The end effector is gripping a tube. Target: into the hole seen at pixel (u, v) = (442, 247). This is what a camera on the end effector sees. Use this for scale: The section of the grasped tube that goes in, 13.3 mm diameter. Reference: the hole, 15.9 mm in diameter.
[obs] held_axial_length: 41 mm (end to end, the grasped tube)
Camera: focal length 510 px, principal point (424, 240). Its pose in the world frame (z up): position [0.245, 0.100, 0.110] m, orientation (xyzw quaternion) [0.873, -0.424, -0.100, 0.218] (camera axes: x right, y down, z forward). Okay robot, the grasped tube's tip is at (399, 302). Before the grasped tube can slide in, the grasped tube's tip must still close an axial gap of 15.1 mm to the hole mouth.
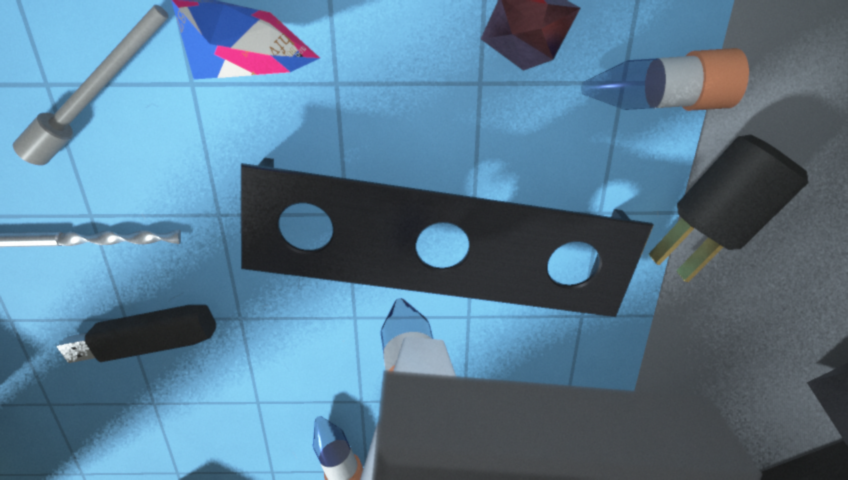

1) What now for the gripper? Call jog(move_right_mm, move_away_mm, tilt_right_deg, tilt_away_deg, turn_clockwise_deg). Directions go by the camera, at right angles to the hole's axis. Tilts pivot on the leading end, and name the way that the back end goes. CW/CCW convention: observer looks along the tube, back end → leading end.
jog(12.7, -9.3, -9, -4, 0)
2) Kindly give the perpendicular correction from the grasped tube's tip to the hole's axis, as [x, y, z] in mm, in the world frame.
[15.2, -4.0, 0.0]
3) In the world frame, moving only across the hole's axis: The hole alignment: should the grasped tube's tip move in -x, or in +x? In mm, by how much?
+x, 15.2 mm
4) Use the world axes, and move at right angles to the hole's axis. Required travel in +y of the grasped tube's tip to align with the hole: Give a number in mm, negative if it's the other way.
-4.0
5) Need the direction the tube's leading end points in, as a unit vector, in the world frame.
[-0.04, 0.16, -0.99]
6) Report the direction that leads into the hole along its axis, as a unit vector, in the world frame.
[0.00, 0.00, -1.00]
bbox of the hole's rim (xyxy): [416, 224, 469, 270]
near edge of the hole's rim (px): (442, 224)
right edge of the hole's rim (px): (469, 247)
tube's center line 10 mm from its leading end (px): (404, 326)
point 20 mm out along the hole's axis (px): (445, 283)
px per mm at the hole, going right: 3.3
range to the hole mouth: 15.4 cm
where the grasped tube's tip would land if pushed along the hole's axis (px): (401, 274)
